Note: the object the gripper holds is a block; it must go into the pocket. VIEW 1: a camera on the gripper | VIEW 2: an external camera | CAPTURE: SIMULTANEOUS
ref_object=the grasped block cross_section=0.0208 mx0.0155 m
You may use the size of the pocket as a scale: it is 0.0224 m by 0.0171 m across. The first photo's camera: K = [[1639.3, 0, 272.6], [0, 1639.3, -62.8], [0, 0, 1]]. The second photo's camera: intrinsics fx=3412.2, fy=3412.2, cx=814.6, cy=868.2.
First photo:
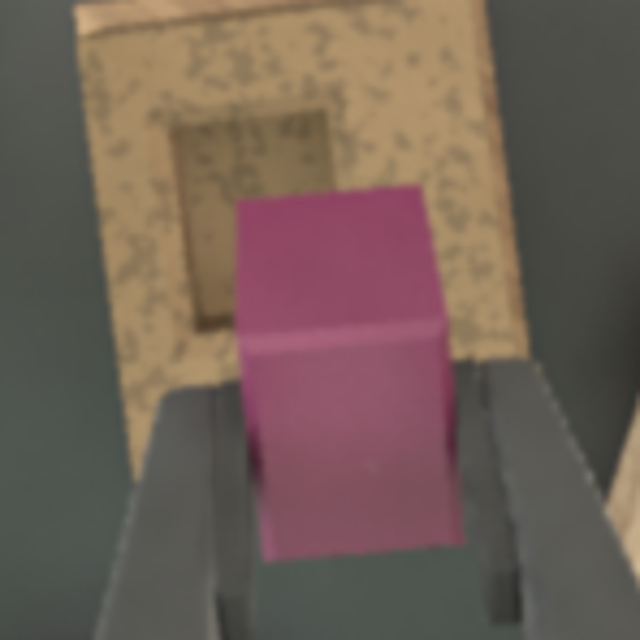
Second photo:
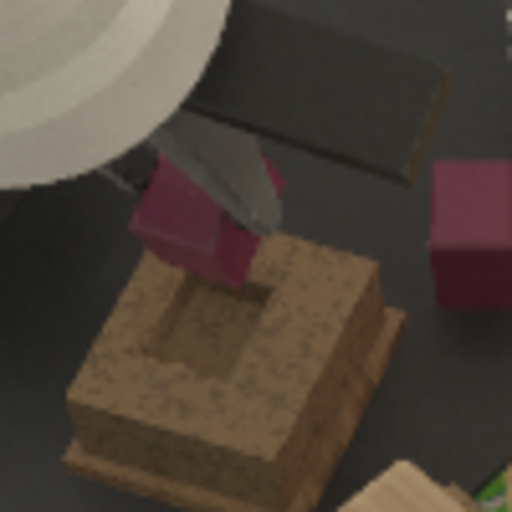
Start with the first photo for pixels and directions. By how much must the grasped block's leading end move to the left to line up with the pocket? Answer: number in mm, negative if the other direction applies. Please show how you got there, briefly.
Leading end at x=338, y=290, pocket at x=259, y=225
Gap along the axis ≈ 30.6 mm
Pushed straight in, it lands at x=340, y=219
Its miss has a component of 80.7 px to the right
Scale that way ≈ 9.51 px/mm
Offset = 80.7 / 9.51 = 8.5 mm
Answer: +8.5
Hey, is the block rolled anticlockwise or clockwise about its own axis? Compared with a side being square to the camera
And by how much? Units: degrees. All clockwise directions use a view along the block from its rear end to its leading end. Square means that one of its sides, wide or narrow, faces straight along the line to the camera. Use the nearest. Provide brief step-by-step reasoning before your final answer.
Across its leading end, its midline runs from x=259, y=297 to x=417, y=282
Square to the camera, that would run from x=259, y=297 to x=417, y=282
So it's rolled about 0°
Answer: 0 deg
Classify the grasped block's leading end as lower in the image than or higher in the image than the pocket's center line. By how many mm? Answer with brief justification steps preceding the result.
Leading end at x=338, y=290, pocket at x=259, y=225
Gap along the axis ≈ 30.6 mm
Pushed straight in, it lands at x=340, y=219
Its miss has a component of 6.7 px toward the top of the picture
Scale that way ≈ 9.46 px/mm
Offset = 6.7 / 9.46 = 0.7 mm
Answer: Higher, 0.7 mm
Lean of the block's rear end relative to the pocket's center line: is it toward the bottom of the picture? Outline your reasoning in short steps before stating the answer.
Leading end at x=338, y=290
20 mm back along its center line: x=353, y=441
If it were straight, that would be at x=337, y=355
The difference has a component of 91.6 px toward the bottom of the picture
At about 13.3 px/mm, that's 91.6 / 13.3 = 6.9 mm
Its rear end leans asin(6.9 / 20) = 20° that way, so its leading end points toward the top of the picture
Answer: Yes
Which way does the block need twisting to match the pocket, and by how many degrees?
Counterclockwise, 2°
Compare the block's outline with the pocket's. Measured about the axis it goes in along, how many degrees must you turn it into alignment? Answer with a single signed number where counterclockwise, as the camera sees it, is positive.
+2 degrees
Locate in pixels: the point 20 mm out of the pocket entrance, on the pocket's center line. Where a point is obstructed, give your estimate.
x=248, y=269
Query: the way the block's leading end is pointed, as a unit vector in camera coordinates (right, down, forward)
[-0.02, -0.37, 0.93]
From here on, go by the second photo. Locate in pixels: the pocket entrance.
x=207, y=314
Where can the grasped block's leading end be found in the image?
x=224, y=223
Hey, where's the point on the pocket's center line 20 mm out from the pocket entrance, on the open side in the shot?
x=190, y=246
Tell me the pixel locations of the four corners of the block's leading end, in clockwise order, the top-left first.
x=209, y=163, x=279, y=187, x=239, y=285, x=169, y=260
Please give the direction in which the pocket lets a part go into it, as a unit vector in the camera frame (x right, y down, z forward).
[-0.01, 0.46, 0.89]
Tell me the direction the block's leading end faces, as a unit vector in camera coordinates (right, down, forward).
[0.09, 0.14, 0.99]
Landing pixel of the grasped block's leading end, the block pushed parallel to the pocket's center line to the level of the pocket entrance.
x=248, y=328
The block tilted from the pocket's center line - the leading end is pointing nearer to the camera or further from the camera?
Further
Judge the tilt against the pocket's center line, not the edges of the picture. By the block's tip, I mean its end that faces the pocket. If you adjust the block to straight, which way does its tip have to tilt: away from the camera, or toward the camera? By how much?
Toward the camera, 17 degrees
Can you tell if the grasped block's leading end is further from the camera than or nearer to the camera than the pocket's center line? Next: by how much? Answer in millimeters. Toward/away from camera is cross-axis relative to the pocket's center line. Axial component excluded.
Nearer, 5.2 mm
